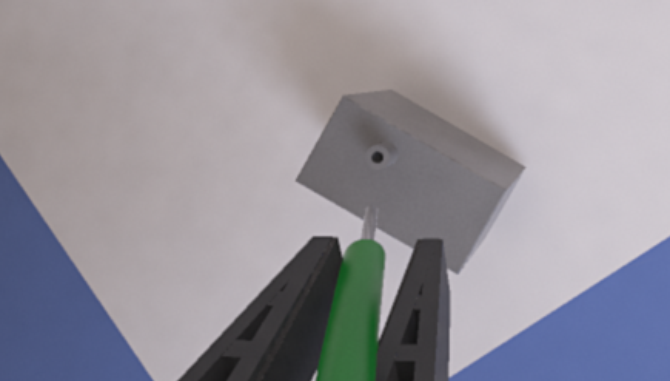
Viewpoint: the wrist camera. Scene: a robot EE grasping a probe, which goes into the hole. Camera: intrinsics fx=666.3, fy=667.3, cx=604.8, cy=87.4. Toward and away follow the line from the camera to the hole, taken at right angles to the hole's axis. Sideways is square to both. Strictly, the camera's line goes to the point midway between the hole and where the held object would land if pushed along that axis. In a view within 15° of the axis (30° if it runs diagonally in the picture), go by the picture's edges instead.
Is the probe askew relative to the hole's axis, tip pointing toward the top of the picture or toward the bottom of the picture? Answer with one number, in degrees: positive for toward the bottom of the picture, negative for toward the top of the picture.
-16

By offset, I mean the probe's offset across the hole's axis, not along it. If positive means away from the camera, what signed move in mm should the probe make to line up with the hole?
+0.8 mm

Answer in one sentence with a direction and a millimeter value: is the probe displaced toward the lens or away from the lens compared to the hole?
It is displaced 0.8 mm toward the lens.

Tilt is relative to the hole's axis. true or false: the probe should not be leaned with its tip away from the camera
true

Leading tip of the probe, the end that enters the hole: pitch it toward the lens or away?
Toward the lens

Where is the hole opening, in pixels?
(377, 157)

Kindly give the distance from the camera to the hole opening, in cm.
21.0 cm

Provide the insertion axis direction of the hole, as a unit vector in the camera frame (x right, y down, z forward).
[0.01, -0.04, 1.00]

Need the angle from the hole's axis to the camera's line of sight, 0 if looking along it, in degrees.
21°

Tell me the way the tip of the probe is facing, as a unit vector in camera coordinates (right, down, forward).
[-0.27, -0.20, 0.94]

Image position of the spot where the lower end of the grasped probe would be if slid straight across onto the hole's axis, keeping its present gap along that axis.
(351, 167)

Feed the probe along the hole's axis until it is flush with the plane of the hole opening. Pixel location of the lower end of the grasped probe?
(396, 190)

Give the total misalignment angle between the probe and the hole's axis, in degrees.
19°
